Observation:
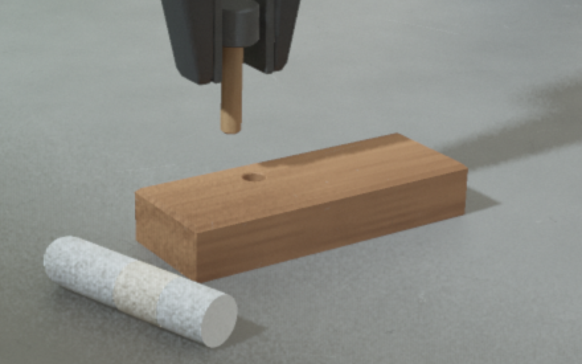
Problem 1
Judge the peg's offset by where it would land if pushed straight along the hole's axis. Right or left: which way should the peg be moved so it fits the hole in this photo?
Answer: right

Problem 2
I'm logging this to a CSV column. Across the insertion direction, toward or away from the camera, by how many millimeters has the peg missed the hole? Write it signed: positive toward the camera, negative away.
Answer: -1.7

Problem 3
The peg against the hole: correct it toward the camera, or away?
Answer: toward the camera
